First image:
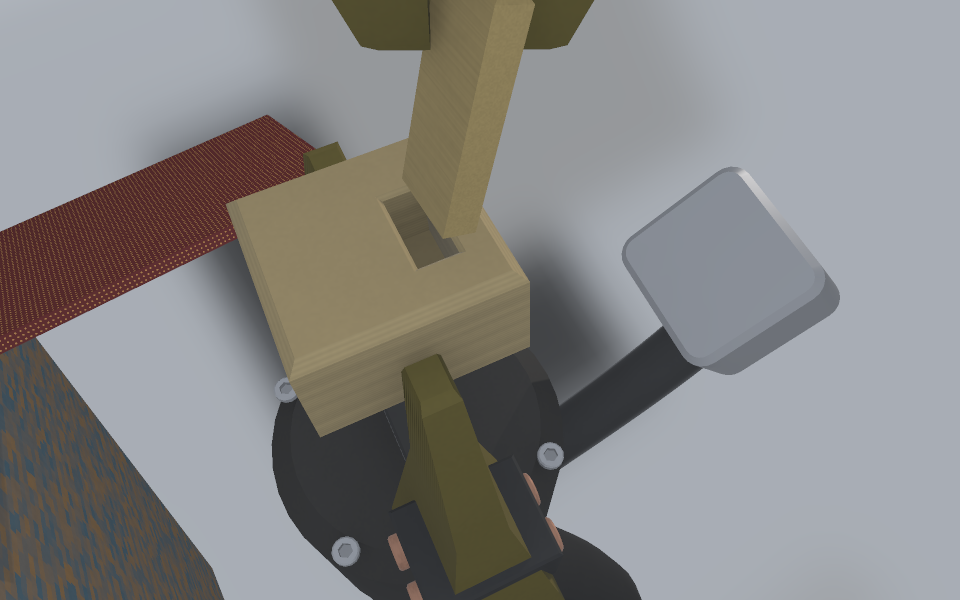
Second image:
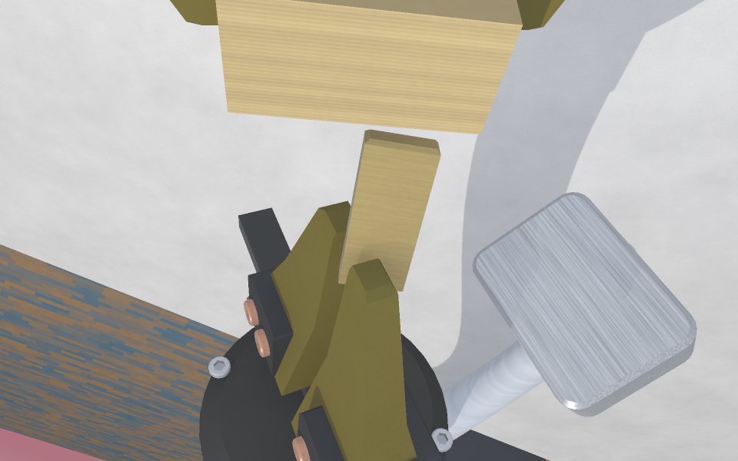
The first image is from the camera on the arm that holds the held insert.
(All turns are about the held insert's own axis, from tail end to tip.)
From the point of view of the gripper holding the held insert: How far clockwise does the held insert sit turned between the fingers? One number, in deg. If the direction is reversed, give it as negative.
-27

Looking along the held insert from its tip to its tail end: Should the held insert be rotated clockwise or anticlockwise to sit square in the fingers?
anticlockwise
